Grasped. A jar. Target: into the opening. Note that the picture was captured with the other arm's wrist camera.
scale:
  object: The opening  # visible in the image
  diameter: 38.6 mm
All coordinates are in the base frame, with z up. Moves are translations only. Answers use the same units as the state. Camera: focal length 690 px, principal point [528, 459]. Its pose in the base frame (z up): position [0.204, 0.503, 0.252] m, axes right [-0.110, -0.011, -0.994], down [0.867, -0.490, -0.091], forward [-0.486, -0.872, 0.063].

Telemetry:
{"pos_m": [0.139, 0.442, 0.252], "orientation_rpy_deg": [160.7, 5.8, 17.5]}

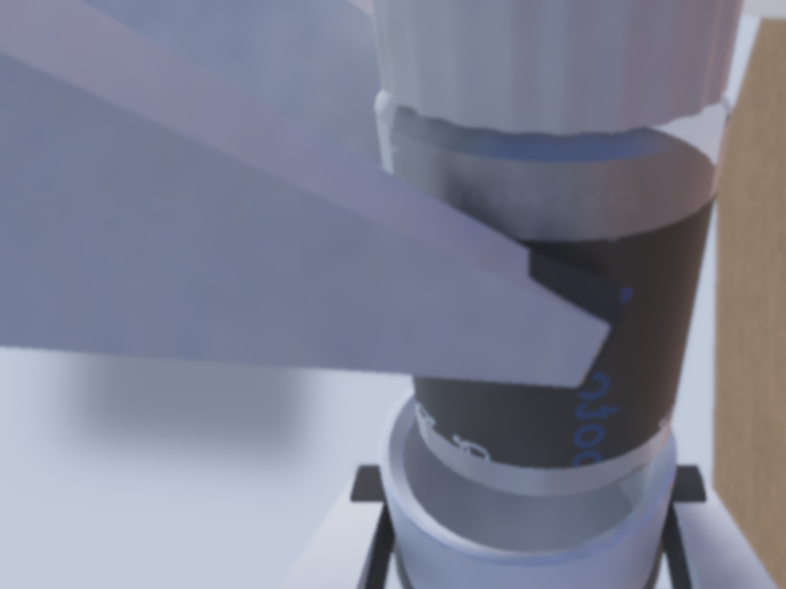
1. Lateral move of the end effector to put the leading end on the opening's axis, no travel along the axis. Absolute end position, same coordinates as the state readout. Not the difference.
[0.141, 0.442, 0.254]

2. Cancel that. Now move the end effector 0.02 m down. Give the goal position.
[0.139, 0.442, 0.232]
